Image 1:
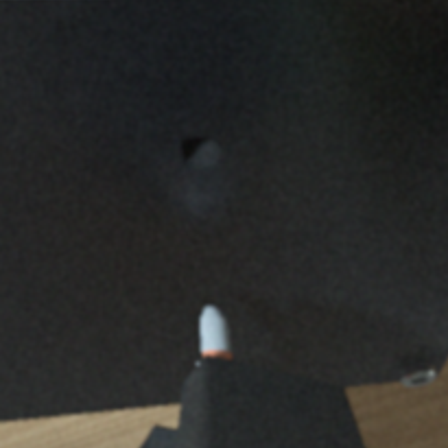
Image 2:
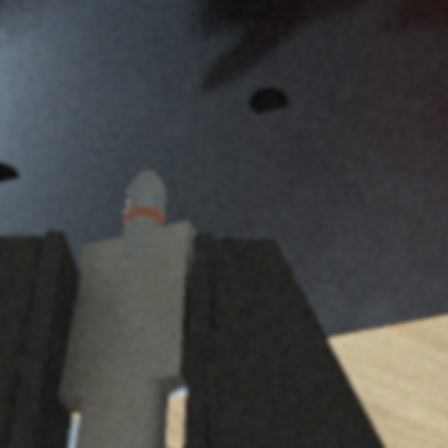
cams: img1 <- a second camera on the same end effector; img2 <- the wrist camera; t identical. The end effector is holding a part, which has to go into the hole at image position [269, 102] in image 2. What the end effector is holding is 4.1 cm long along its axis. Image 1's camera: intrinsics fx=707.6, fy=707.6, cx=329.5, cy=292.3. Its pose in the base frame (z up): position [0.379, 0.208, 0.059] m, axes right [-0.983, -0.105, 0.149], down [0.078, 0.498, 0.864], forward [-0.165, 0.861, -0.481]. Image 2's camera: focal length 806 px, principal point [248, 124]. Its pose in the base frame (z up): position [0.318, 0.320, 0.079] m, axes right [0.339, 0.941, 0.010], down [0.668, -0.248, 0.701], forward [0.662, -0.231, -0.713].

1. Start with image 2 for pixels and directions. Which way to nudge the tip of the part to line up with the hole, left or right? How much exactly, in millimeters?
Right, 14 mm

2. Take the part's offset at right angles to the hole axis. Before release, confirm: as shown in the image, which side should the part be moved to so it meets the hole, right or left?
Right

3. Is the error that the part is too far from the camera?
Yes

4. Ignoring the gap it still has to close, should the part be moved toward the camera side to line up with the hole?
Yes
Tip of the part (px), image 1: [209, 310]
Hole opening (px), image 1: [211, 317]
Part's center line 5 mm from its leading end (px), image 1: [212, 346]
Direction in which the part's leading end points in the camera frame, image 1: [-0.15, -0.86, 0.48]
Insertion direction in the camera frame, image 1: [-0.15, -0.86, 0.48]
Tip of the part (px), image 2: [149, 175]
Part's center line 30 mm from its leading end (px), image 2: [122, 426]
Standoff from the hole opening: 7 mm
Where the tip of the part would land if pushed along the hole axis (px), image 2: [153, 133]
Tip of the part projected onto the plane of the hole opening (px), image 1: [206, 263]

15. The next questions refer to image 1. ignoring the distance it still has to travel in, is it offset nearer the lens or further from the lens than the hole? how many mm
nearer the lens, 15 mm

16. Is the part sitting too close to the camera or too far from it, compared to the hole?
Too close
